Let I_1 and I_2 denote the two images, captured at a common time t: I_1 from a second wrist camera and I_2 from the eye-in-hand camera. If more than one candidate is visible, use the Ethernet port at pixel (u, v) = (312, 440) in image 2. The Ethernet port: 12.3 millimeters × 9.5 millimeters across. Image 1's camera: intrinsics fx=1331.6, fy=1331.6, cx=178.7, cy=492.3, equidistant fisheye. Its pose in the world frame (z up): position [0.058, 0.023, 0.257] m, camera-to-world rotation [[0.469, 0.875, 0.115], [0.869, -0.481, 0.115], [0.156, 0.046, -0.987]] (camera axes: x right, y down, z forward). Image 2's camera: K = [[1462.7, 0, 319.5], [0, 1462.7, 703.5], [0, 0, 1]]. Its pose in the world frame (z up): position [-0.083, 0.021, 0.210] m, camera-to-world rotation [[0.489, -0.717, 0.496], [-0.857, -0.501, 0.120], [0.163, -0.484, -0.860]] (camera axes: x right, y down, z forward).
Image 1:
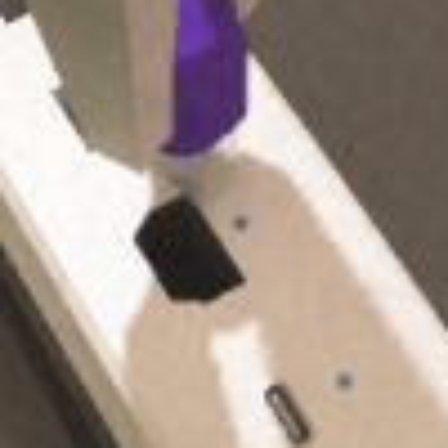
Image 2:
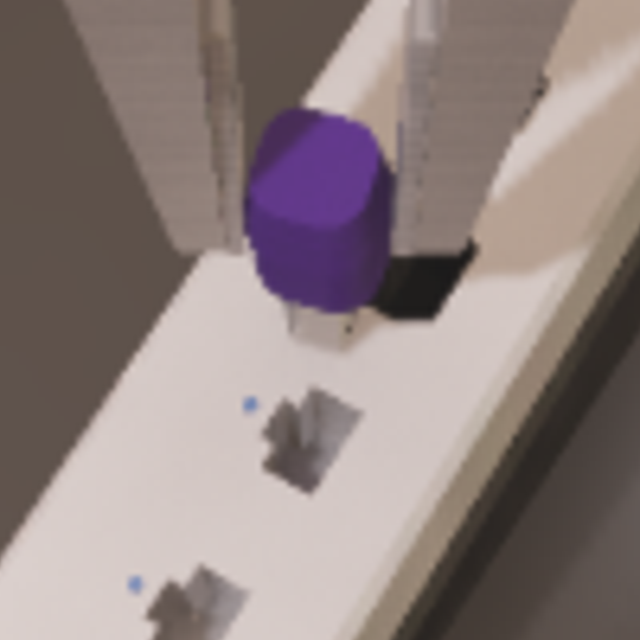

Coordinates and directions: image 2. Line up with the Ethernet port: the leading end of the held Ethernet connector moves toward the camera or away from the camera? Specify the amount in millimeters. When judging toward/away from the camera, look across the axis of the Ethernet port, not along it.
toward, 17.0 mm

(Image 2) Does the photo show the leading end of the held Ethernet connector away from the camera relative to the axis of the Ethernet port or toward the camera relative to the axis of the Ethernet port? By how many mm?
away, 17.0 mm

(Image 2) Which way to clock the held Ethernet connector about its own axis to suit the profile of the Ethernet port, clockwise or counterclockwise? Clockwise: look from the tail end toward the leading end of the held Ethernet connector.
clockwise

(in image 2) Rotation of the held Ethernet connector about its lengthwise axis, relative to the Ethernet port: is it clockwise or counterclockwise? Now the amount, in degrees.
counterclockwise, 13°

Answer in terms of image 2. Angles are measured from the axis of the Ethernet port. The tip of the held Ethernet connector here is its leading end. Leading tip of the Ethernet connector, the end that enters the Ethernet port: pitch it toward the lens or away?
Toward the lens

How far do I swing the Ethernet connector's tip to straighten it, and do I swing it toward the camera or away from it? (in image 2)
3°, toward the camera

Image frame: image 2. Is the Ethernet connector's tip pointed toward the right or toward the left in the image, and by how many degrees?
Toward the right, 2°

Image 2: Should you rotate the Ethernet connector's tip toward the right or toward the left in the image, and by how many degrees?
Toward the left, 2°
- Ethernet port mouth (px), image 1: [92, 110]
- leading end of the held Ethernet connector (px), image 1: [191, 171]
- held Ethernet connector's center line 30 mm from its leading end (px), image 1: [178, 33]
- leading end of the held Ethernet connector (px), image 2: [331, 305]
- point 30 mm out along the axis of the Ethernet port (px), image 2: [302, 330]
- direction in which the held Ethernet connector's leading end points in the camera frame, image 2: [0.06, 0.14, 0.99]
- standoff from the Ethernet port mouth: 0.5 mm
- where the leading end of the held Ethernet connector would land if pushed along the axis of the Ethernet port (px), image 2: [331, 307]
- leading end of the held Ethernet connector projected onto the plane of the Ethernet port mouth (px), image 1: [191, 173]
